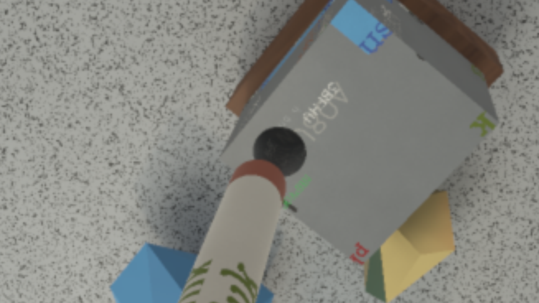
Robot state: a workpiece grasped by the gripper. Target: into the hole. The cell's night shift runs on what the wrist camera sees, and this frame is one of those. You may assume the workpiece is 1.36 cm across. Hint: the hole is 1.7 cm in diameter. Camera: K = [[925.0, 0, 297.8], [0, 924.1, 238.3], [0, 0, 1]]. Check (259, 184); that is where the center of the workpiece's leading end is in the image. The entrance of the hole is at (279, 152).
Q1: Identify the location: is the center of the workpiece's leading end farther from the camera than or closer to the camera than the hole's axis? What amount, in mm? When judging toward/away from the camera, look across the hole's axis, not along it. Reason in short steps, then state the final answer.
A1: Leading end at (259, 184), hole at (279, 152)
Gap along the axis ≈ 65.3 mm
Pushed straight in, it lands at (286, 105)
Its miss has a component of 46.7 px closer to the camera
Scale that way ≈ 3.05 px/mm
Offset = 46.7 / 3.05 = 15.3 mm
Answer: 15.3 mm closer
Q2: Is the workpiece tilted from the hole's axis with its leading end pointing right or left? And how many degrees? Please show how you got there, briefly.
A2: Leading end at (259, 184)
50 mm back along its center line: (225, 279)
If it were straight, that would be at (225, 279)
The difference has a component of 0.1 px right
At about 5.15 px/mm, that's 0.1 / 5.15 = 0.0 mm
Its tail end leans asin(0.0 / 50) = 0° that way
Answer: 0°
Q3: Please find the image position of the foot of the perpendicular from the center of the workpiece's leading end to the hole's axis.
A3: (250, 240)
